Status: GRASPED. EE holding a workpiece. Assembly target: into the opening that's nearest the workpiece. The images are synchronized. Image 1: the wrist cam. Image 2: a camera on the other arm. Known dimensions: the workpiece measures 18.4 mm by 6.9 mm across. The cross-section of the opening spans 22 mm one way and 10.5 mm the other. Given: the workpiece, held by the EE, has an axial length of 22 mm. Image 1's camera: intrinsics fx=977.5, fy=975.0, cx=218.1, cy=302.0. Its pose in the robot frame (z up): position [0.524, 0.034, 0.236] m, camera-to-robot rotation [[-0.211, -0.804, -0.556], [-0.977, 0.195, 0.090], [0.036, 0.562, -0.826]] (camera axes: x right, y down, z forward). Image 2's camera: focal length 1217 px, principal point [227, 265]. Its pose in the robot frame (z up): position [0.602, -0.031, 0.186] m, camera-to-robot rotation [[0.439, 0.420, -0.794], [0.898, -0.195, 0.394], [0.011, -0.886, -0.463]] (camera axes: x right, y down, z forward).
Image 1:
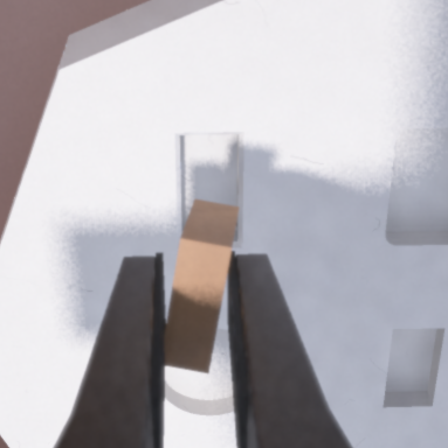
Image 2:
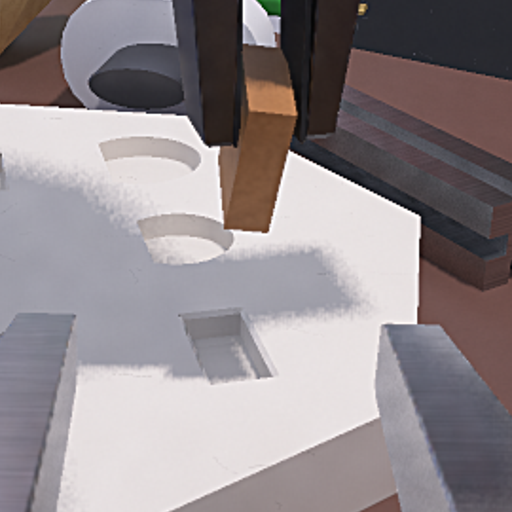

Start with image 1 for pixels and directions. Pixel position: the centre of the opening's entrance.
[209, 192]
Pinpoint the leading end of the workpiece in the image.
[207, 259]
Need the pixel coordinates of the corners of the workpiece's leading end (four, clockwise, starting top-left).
[194, 198], [239, 206], [219, 318], [176, 310]
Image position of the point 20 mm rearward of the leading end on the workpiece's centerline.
[195, 303]
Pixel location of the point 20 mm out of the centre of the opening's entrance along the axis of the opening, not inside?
[213, 249]
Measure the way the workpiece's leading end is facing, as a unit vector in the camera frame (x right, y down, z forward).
[0.07, -0.34, 0.94]
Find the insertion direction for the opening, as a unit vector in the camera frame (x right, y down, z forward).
[-0.04, -0.56, 0.83]
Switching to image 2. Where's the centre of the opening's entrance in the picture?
[226, 343]
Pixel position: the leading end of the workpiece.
[242, 194]
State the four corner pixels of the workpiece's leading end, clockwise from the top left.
[217, 158], [259, 162], [268, 233], [223, 229]
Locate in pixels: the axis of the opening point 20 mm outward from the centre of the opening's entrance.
[228, 239]
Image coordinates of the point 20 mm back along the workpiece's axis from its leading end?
[266, 86]
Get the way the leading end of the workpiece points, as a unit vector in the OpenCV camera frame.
[-0.17, 0.75, 0.64]
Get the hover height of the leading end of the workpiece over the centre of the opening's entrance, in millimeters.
29.6 mm
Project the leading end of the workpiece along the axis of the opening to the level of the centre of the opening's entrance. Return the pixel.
[239, 354]
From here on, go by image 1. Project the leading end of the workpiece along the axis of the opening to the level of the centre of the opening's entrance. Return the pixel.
[202, 173]
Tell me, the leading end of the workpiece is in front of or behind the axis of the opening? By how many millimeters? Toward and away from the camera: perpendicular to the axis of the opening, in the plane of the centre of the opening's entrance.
In front, 4.0 mm
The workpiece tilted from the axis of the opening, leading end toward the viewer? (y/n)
No
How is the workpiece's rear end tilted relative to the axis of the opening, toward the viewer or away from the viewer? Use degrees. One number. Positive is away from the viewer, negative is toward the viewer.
-15
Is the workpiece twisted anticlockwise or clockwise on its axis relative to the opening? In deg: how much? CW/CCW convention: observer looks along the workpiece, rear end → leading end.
Clockwise, 9 deg
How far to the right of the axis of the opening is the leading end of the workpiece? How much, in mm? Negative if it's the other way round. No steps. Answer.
-1.1
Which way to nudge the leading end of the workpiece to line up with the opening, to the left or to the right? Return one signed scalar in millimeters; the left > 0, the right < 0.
-1.1
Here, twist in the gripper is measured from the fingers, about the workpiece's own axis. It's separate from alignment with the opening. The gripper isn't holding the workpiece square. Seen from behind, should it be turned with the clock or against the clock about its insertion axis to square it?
It should be turned against the clock.
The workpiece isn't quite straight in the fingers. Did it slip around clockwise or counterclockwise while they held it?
It slipped around clockwise, 10 degrees.
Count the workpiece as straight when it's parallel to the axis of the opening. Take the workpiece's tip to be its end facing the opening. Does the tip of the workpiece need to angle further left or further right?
Further left
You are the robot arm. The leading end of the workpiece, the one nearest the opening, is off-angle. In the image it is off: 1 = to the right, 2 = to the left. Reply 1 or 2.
1
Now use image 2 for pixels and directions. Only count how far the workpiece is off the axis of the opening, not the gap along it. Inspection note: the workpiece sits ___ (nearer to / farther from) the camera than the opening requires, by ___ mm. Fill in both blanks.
Nearer to, 3.5 mm
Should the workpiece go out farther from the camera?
Yes
